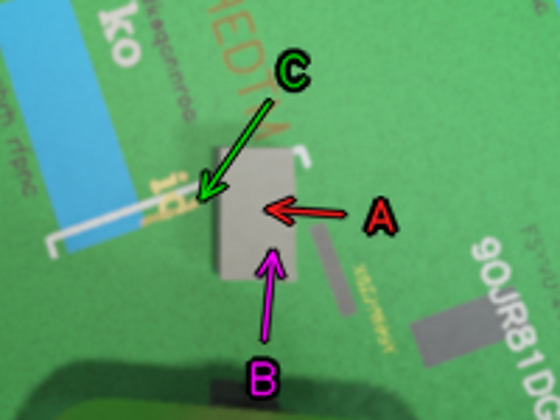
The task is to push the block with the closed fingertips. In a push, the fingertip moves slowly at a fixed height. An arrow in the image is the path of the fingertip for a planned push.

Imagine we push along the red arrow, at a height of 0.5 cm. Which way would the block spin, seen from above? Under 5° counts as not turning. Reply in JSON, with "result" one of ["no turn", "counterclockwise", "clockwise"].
{"result": "no turn"}
